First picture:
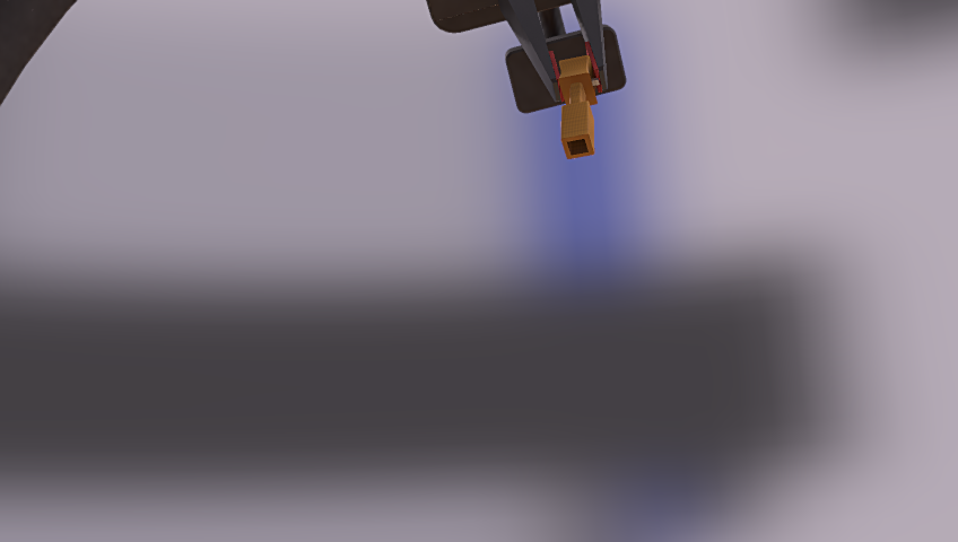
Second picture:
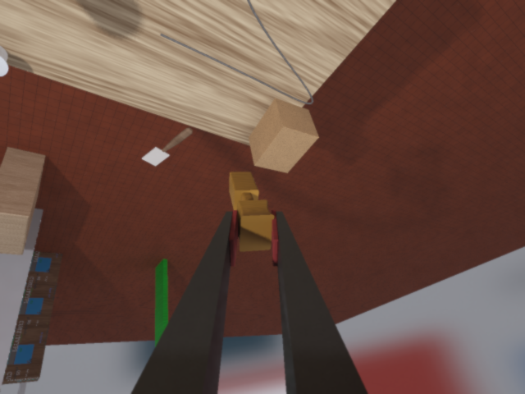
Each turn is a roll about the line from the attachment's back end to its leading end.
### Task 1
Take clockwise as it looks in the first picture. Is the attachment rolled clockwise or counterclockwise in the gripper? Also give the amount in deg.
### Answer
Counterclockwise, 4 degrees
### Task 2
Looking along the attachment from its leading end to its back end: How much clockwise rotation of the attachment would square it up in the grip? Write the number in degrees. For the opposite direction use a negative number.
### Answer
4
